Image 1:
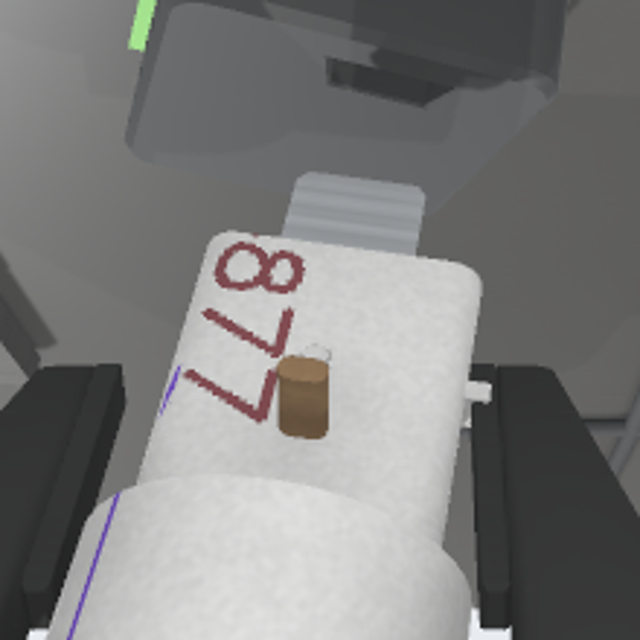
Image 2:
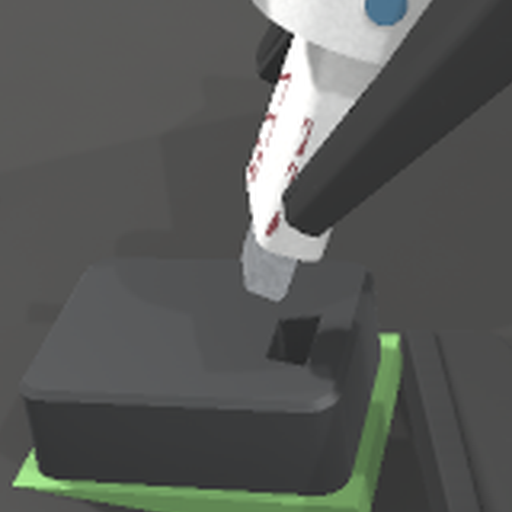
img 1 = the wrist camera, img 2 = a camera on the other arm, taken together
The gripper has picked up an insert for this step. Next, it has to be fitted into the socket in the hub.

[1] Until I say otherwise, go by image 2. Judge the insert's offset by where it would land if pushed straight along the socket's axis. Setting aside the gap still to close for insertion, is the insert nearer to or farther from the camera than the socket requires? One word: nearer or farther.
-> farther
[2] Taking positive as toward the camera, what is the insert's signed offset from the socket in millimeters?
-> -0.8 mm
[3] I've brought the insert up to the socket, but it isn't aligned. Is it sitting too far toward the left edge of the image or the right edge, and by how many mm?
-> The left edge, 3.6 mm
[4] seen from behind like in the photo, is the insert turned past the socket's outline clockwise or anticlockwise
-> anticlockwise
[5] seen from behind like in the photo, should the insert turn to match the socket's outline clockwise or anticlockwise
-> clockwise
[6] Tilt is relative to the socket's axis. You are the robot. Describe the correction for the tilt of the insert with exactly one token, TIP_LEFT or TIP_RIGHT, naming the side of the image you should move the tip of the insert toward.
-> TIP_RIGHT
